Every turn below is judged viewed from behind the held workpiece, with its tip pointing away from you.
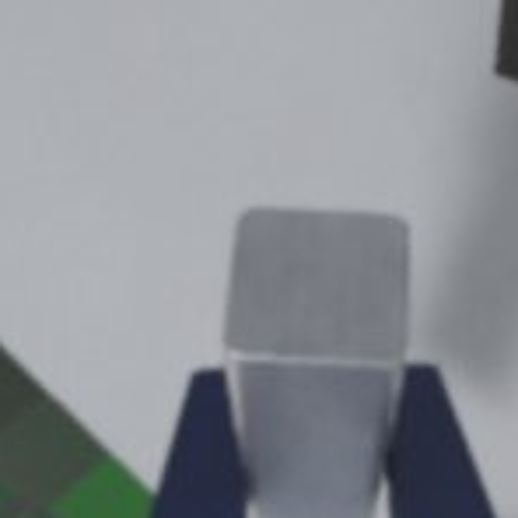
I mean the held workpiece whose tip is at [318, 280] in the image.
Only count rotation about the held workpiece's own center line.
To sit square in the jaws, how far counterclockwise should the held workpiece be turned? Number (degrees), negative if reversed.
-6
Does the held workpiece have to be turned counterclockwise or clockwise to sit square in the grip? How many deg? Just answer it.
Clockwise, 6 degrees
